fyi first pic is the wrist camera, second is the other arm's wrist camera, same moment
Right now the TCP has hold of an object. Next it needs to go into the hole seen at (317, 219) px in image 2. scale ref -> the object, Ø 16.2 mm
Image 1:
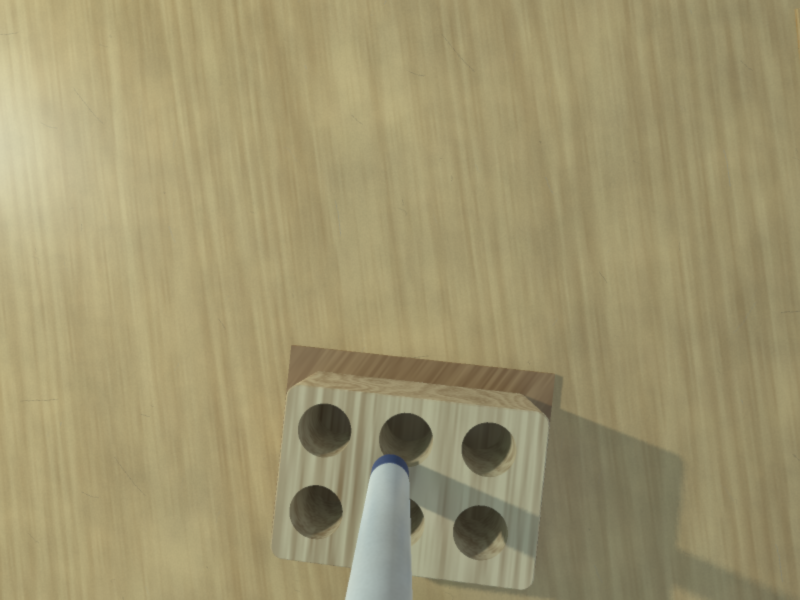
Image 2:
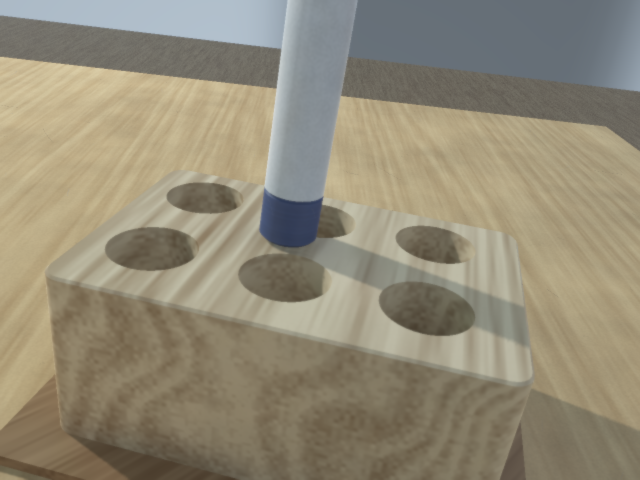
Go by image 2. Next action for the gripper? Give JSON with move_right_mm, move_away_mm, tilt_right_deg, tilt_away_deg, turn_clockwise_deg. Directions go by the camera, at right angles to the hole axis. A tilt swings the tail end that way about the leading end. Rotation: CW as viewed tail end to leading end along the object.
{"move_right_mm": 8.1, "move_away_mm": 13.2, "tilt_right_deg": -2, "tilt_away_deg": 0, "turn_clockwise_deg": 0}
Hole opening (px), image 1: [406, 440]
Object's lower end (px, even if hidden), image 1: [390, 472]
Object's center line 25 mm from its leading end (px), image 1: [388, 492]
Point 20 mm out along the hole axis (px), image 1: [404, 452]
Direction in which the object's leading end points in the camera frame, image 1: [0.01, 0.02, 1.00]
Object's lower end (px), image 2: [287, 235]
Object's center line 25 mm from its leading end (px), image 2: [300, 151]
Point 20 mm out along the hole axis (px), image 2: [325, 157]
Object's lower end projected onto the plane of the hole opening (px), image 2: [287, 236]
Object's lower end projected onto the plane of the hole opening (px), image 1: [390, 472]
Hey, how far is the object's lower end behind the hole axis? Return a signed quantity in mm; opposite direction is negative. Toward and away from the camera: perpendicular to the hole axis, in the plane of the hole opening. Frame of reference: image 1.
15
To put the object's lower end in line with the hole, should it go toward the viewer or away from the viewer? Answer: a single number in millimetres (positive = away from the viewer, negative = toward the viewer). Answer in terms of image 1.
-15
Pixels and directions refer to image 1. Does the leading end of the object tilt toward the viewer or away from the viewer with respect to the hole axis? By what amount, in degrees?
1 degree away
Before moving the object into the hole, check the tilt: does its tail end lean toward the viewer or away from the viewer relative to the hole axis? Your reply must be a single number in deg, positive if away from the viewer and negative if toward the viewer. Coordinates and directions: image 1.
-1
